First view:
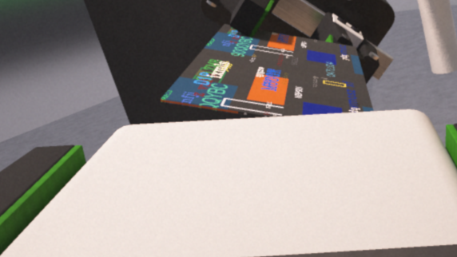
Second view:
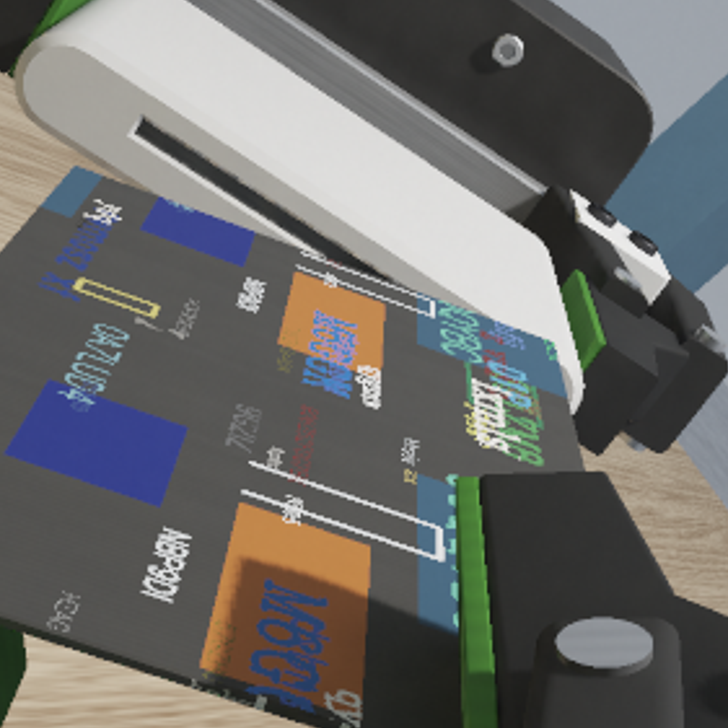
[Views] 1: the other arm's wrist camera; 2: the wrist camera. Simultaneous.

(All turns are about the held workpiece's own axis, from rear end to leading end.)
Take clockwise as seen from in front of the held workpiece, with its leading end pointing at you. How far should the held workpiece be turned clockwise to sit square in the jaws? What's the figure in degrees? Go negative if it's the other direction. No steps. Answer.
+23

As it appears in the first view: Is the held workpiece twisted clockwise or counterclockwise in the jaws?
counterclockwise
